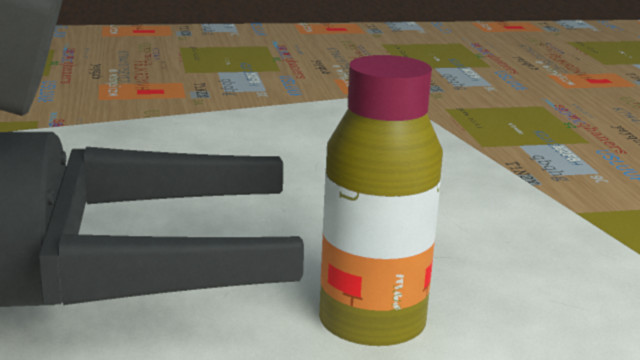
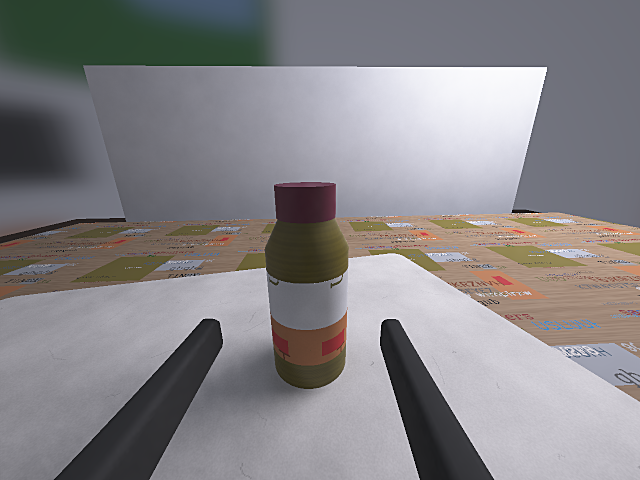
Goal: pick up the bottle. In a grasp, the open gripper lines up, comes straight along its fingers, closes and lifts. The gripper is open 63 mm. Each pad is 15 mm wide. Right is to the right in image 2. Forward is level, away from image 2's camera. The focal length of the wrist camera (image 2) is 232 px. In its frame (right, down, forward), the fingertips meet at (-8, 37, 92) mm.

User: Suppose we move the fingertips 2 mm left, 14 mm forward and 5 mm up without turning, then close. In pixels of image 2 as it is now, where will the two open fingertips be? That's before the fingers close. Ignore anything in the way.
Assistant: (227, 301) and (367, 302)

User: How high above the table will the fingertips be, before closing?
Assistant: 48 mm

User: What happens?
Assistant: A finger catches its edge, and pushes it aside.

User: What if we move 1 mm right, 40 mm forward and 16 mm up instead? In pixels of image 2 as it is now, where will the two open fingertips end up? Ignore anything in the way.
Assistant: (249, 257) and (366, 257)

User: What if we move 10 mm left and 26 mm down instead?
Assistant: (207, 382) and (353, 383)

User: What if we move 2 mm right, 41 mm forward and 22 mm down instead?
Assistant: (257, 314) and (363, 315)

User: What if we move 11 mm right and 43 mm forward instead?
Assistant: (270, 280) and (380, 280)

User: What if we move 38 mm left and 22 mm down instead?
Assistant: (140, 375) and (286, 376)

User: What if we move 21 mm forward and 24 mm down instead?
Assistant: (244, 342) and (367, 343)

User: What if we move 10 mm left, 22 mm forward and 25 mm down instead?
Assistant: (226, 342) and (347, 342)
